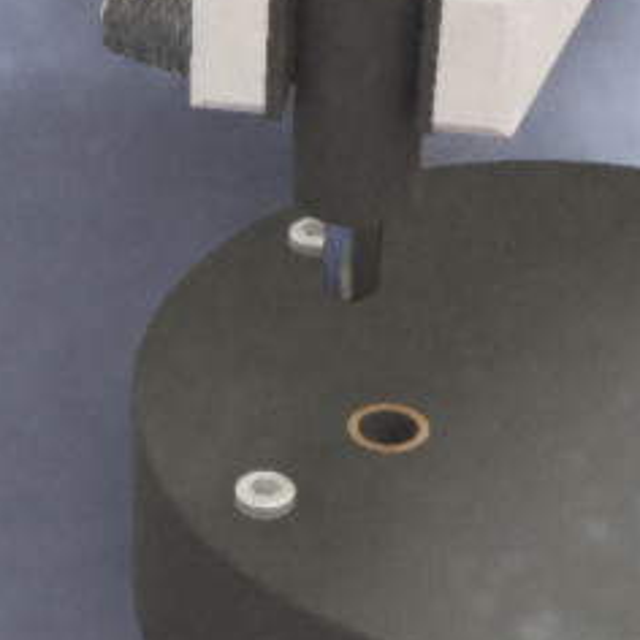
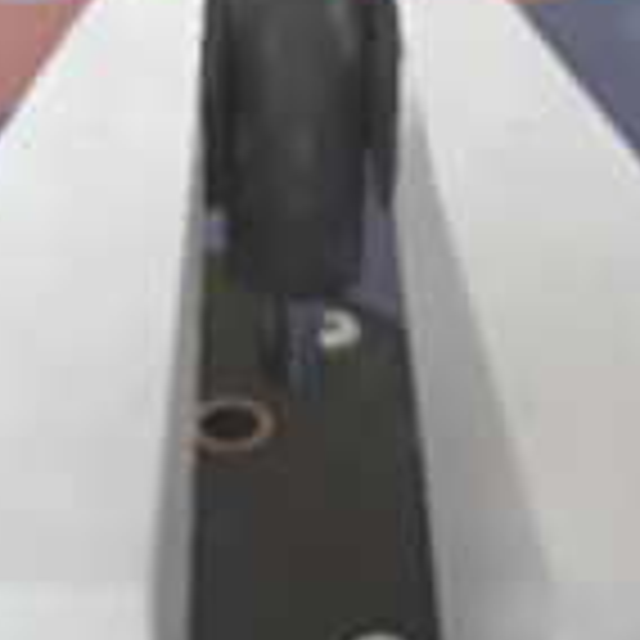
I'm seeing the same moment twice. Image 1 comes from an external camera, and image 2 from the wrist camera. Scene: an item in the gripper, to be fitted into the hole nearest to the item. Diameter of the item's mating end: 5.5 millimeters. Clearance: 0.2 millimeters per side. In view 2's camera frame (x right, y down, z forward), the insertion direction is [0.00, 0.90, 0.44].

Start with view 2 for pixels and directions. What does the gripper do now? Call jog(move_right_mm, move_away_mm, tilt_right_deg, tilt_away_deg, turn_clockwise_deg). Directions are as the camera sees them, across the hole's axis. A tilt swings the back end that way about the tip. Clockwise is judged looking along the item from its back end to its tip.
jog(-5.3, 7.1, -1, -2, 0)
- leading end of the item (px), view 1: (350, 290)
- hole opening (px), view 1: (388, 428)
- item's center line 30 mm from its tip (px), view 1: (363, 8)
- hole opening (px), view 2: (230, 424)
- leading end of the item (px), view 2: (289, 377)
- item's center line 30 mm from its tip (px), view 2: (298, 60)
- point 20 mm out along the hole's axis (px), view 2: (228, 238)
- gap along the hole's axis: 10.4 mm
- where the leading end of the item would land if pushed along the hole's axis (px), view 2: (288, 473)
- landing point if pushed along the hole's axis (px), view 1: (344, 379)
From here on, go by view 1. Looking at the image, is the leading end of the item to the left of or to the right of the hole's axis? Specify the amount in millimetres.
left, 4.6 mm
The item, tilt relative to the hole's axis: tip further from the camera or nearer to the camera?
further
